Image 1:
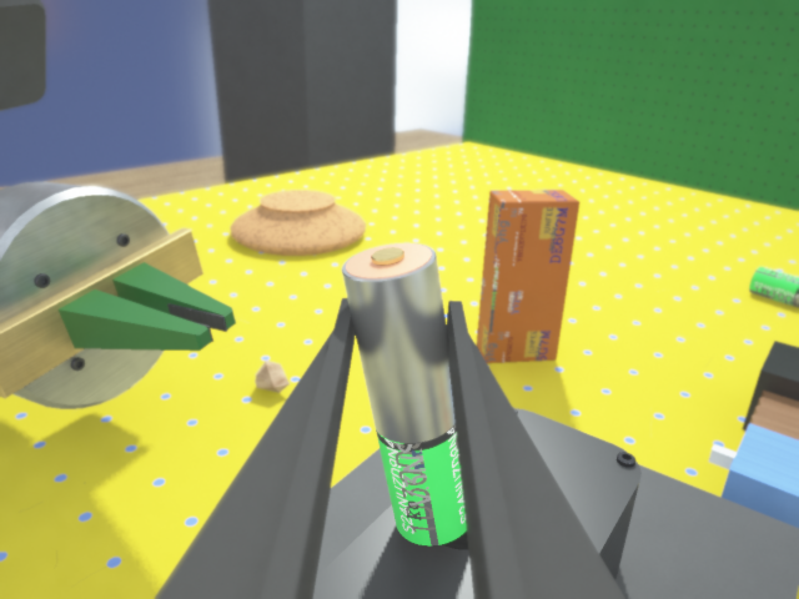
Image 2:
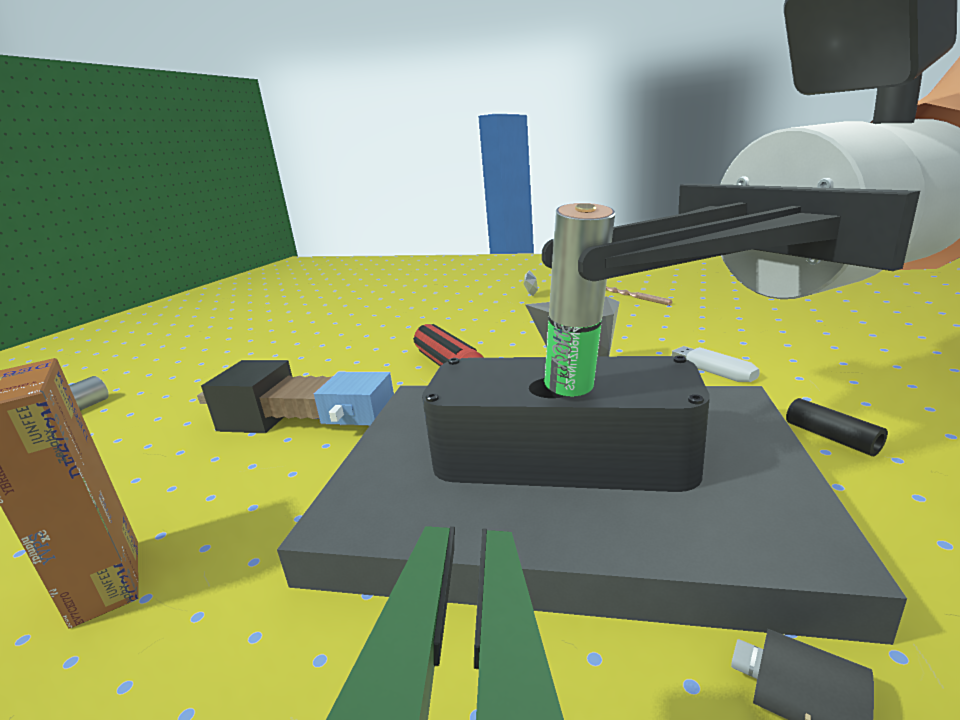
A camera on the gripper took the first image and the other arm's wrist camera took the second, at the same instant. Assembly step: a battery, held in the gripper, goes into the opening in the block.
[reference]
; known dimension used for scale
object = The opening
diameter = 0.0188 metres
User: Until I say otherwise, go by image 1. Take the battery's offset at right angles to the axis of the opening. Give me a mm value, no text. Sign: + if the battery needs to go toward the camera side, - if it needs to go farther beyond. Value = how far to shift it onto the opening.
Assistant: -3.8

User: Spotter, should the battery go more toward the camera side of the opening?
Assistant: No

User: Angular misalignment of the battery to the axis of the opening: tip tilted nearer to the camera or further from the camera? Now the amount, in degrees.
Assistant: further, 1°

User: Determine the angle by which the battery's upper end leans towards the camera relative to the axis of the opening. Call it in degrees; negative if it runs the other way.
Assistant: 1

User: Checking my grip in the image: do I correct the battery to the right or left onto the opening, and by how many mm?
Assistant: Right, 6.3 mm

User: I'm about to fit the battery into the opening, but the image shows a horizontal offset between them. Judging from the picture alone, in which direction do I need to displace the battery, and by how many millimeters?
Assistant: Right, 6.3 mm.

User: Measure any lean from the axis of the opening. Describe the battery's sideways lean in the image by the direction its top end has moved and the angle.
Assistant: Left, 10°
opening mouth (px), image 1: (460, 519)
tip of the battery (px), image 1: (434, 516)
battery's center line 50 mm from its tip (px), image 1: (400, 328)
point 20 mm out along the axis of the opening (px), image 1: (466, 452)
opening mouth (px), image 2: (552, 387)
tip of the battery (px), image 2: (568, 382)
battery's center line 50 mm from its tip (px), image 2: (580, 256)
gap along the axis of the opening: 0.0037 m
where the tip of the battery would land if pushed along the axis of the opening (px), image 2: (569, 391)
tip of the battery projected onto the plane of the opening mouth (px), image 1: (433, 528)
